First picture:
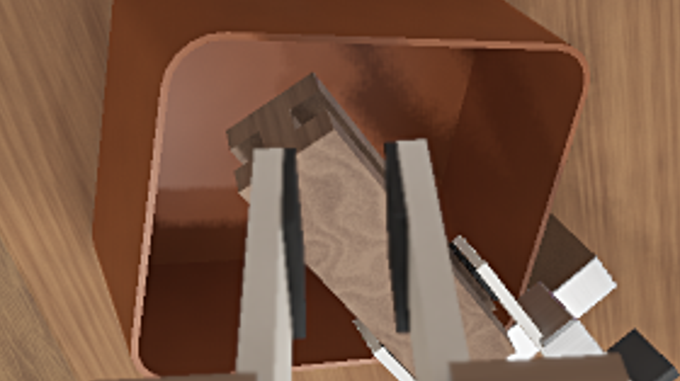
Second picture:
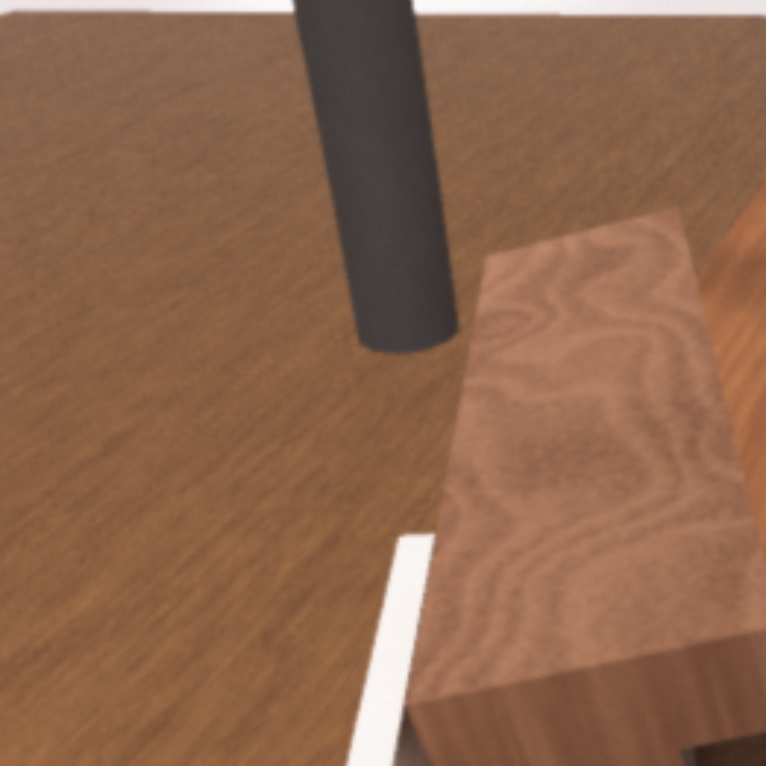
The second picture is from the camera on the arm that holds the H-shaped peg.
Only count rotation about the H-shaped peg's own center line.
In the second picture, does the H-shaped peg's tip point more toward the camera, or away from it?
Away
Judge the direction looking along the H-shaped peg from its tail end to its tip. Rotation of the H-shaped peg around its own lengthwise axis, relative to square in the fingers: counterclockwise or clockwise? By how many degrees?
Counterclockwise, 11.0°
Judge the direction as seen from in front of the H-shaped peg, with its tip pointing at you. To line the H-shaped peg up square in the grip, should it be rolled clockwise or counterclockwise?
Counterclockwise
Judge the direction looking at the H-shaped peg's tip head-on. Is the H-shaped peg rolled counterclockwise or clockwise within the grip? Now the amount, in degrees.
Clockwise, 11.0°
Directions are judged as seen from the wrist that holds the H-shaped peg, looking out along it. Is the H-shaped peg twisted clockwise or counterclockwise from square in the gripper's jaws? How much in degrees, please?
Counterclockwise, 11.0°
